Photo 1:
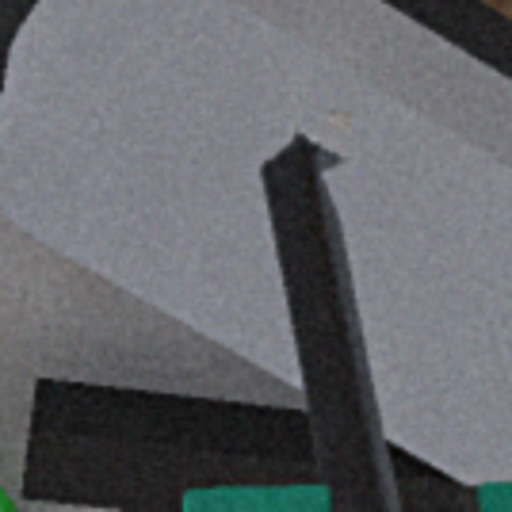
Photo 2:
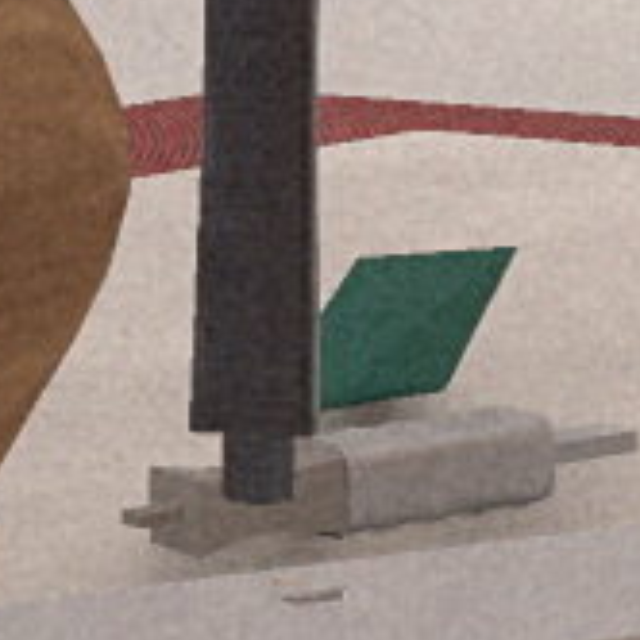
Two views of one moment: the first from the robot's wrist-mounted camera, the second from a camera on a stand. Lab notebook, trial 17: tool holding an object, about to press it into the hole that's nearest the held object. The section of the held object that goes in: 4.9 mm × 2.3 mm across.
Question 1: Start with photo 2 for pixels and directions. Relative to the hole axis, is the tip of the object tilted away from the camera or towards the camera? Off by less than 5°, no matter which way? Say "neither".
neither
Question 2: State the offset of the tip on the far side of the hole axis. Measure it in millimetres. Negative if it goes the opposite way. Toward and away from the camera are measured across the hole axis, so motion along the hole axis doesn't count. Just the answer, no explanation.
0
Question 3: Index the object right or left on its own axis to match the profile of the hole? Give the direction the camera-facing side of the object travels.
right
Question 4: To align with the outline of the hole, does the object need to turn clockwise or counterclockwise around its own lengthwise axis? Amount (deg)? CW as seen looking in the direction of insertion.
counterclockwise, 36°
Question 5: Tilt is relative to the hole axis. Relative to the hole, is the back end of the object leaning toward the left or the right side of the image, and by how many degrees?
Toward the right side, 3 degrees
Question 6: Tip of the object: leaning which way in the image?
Left
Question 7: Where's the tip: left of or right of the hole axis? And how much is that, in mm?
left, 4 mm
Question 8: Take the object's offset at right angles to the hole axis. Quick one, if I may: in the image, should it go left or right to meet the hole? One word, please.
right
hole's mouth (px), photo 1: [311, 157]
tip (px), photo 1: [294, 164]
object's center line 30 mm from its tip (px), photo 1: [345, 416]
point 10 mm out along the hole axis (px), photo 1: [320, 224]
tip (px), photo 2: [253, 501]
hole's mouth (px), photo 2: [314, 596]
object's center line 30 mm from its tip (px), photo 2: [261, 44]
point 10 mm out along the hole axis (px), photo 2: [310, 449]
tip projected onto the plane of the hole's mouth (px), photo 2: [256, 597]
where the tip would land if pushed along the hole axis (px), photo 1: [289, 122]
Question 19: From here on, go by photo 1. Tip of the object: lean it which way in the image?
Right
